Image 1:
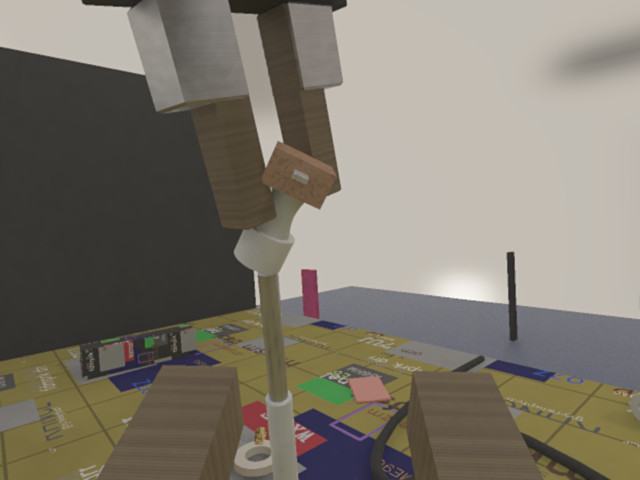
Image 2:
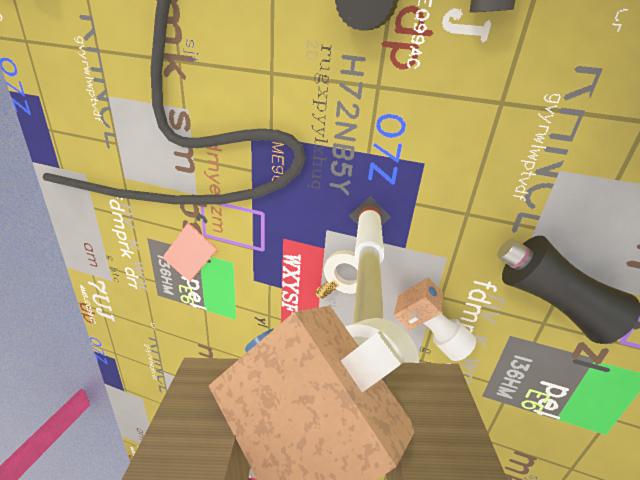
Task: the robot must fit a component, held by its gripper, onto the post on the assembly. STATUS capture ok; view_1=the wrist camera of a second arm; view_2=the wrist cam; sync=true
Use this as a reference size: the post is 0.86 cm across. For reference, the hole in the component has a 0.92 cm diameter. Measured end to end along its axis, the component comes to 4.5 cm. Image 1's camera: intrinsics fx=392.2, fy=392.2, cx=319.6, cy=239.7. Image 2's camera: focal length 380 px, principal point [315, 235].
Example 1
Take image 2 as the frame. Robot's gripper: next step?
Tilt the component's back end 17° to the right and 23° away from the viewer, pivoting on its leading end. Shift the component 2.6 mm to the left and 2.8 mm toward the viewer. Then guide it straight on.
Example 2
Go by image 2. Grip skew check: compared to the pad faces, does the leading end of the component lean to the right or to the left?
Right
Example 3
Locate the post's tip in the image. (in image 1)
[267, 272]
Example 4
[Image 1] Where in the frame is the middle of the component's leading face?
[257, 260]
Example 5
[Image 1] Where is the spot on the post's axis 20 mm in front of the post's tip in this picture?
[263, 224]
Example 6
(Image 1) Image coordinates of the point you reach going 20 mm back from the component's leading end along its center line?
[277, 217]
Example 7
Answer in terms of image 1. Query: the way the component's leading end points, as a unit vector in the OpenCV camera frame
[-0.44, 0.85, 0.29]
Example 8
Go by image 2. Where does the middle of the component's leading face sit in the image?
[378, 358]
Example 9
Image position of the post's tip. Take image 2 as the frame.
[368, 337]
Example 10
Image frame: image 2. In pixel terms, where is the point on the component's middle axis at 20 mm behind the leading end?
[351, 377]
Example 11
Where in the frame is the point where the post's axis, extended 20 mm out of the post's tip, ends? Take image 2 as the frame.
[367, 389]
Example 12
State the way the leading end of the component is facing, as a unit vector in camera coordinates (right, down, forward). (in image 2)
[0.42, 0.09, 0.90]
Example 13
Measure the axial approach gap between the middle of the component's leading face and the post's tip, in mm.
5.2
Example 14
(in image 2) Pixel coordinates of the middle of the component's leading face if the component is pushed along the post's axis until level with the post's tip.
[378, 346]
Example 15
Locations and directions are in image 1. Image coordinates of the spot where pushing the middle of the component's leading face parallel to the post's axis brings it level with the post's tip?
[258, 272]
